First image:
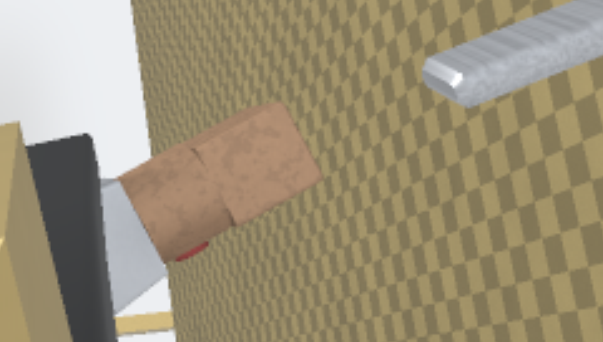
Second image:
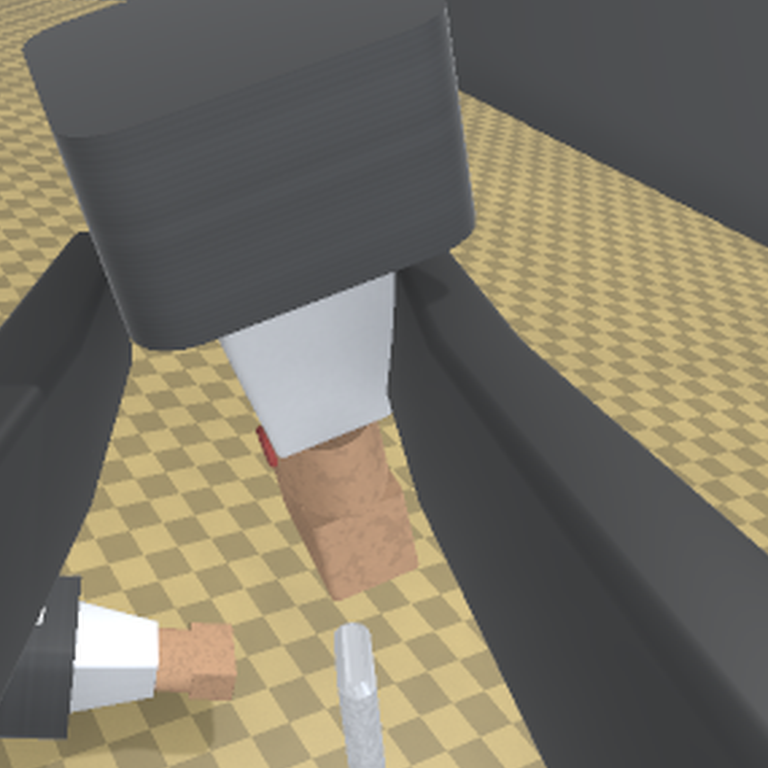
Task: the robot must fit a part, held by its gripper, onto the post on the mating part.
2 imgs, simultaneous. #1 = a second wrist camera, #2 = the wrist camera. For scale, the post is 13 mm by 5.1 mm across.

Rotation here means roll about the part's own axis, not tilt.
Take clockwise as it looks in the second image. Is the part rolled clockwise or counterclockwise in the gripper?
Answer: counterclockwise
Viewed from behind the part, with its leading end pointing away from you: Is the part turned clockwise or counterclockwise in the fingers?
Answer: counterclockwise
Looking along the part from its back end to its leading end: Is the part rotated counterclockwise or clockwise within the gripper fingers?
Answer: counterclockwise
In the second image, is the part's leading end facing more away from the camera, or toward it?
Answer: away
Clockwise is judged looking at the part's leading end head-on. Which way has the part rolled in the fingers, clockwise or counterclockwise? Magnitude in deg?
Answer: clockwise, 17°
